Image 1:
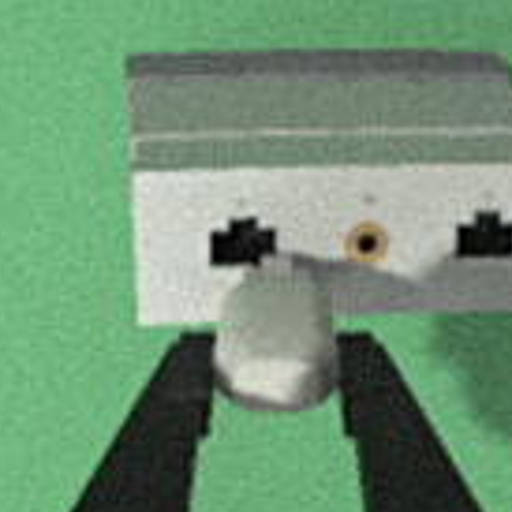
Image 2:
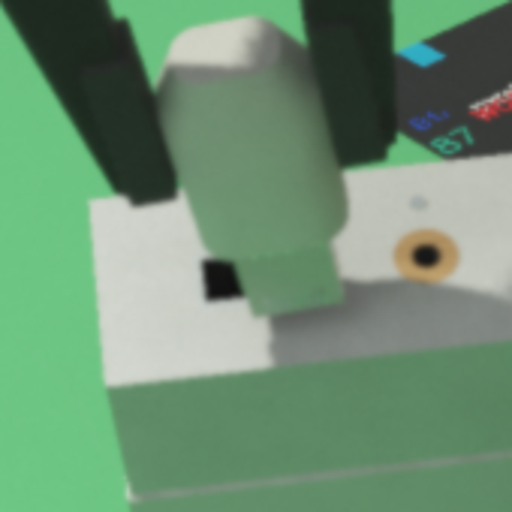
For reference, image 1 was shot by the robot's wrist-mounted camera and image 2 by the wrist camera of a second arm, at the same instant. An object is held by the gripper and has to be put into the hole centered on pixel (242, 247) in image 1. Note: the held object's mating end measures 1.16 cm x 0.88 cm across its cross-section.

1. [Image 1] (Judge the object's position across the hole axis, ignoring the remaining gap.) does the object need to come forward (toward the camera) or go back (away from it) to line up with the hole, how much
forward, 7 mm
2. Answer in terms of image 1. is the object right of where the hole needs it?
yes
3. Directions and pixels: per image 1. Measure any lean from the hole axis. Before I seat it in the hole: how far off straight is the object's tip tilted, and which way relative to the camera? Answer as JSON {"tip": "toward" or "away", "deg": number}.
{"tip": "away", "deg": 4}
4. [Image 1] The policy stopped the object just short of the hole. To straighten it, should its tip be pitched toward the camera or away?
Its tip should be pitched toward the camera.
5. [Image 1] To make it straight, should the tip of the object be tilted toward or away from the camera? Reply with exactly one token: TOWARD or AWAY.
TOWARD
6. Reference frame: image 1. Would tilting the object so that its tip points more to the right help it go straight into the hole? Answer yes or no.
no
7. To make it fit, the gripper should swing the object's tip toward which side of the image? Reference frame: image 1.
Left
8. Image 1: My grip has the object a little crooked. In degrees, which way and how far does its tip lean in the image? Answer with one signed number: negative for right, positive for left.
-6°
